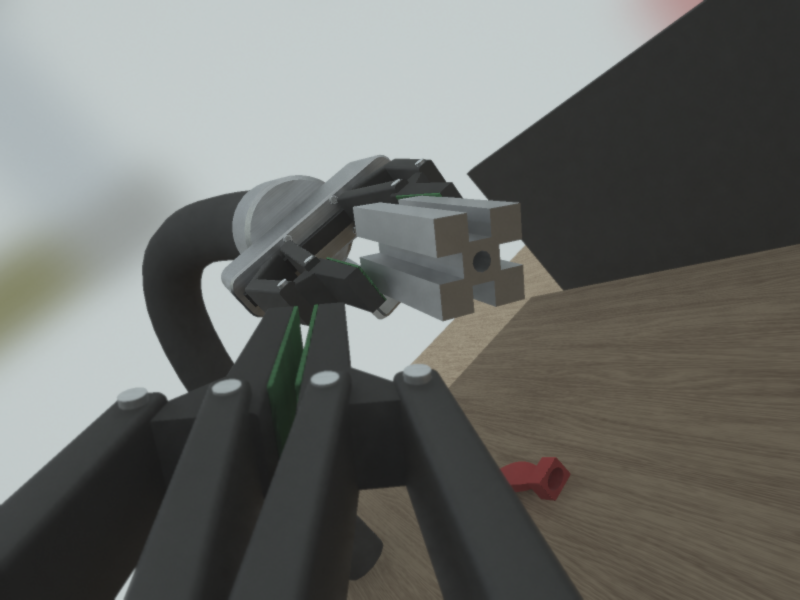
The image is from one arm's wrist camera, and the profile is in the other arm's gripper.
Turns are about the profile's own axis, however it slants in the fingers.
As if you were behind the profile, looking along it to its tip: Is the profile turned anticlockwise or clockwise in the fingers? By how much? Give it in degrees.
Anticlockwise, 30°
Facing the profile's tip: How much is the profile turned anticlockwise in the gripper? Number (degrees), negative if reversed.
-30
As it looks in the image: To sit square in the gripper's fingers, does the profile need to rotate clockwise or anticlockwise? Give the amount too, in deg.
Anticlockwise, 30°
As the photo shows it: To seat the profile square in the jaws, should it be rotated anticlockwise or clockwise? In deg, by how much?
Anticlockwise, 30°
